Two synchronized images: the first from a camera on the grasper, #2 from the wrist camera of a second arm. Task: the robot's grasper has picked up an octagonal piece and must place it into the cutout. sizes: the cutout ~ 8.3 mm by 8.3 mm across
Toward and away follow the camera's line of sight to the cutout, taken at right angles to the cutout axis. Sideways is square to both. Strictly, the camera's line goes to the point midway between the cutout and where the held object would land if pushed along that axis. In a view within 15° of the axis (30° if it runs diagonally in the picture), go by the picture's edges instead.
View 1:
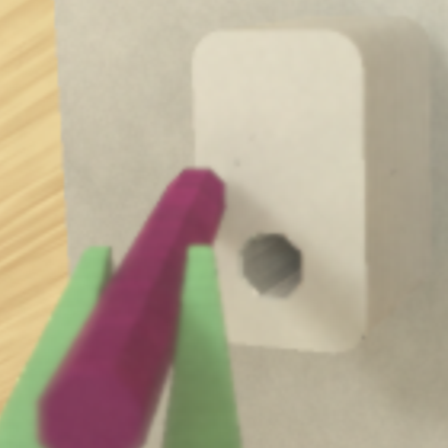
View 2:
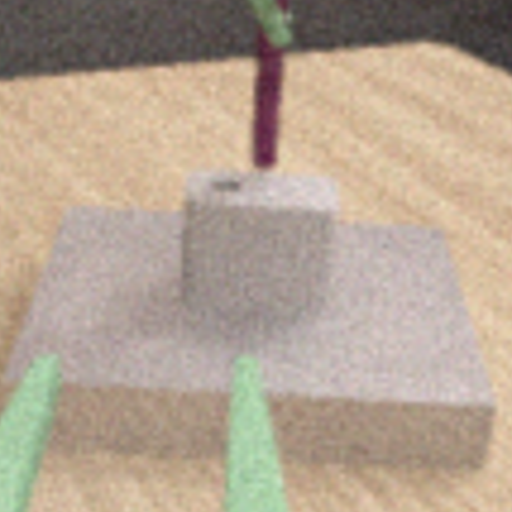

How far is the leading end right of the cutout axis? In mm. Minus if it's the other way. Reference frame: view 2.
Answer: 10
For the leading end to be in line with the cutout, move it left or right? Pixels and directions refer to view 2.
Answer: Left
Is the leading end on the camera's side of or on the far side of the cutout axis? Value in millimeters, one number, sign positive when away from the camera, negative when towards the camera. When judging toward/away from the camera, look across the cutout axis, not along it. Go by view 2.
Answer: 8
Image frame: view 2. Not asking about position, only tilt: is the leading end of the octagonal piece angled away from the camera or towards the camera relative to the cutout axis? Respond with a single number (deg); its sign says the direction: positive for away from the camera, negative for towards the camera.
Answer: 20
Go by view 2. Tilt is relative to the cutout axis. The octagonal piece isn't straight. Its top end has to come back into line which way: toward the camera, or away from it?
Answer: away
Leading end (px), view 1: (197, 195)
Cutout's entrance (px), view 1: (271, 266)
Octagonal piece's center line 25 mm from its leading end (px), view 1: (175, 243)
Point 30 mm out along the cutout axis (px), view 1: (164, 334)
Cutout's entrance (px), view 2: (226, 184)
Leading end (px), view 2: (263, 161)
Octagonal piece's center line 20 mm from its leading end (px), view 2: (267, 104)
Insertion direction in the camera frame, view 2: [-0.08, 0.88, 0.46]
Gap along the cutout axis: 4 mm
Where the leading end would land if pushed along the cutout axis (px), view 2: (262, 175)
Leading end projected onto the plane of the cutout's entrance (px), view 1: (211, 189)
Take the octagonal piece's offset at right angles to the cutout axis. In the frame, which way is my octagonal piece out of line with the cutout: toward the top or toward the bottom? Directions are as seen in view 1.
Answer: top
